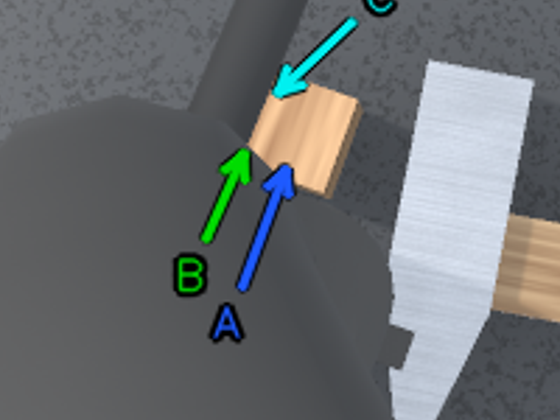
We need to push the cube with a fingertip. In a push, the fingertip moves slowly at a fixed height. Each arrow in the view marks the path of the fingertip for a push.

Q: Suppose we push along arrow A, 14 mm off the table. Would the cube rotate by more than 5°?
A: No.
